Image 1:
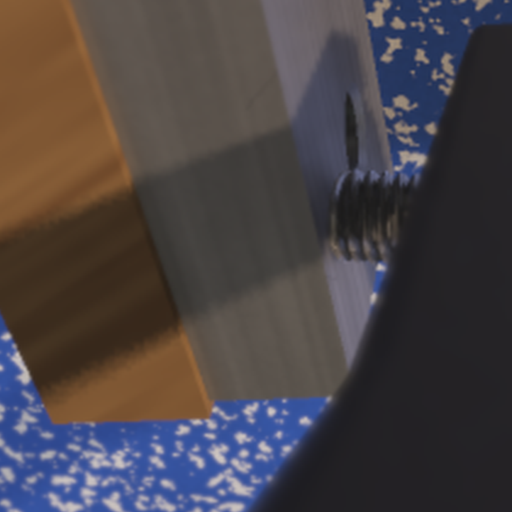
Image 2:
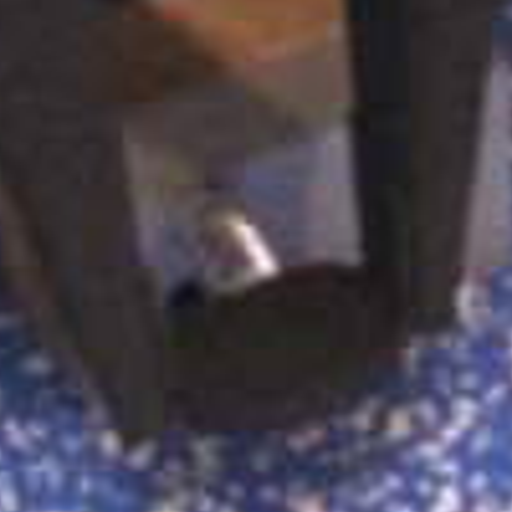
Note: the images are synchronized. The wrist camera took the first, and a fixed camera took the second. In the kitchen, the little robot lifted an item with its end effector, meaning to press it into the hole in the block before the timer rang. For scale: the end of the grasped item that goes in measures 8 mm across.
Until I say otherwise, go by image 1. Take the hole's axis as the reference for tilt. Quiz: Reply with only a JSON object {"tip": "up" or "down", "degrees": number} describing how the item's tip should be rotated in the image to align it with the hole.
{"tip": "down", "degrees": 5}
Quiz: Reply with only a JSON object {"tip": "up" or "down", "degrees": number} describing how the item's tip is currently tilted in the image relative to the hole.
{"tip": "up", "degrees": 5}
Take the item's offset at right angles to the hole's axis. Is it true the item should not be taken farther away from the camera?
No
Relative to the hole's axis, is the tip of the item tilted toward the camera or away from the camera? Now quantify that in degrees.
Away, 7 degrees
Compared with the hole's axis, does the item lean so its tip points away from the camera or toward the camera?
Away
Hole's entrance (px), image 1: x=356, y=137
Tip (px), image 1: x=342, y=215
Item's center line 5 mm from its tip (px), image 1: x=400, y=219
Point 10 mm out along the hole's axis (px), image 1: x=464, y=134
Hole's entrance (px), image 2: x=203, y=300
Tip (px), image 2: x=206, y=221
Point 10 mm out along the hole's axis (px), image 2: x=238, y=366
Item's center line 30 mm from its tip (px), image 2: x=312, y=397
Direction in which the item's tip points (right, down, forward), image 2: [-0.40, -0.54, 0.74]
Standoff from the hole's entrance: 0.7 mm
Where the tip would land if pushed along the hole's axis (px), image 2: x=203, y=216
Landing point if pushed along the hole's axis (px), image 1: x=334, y=215
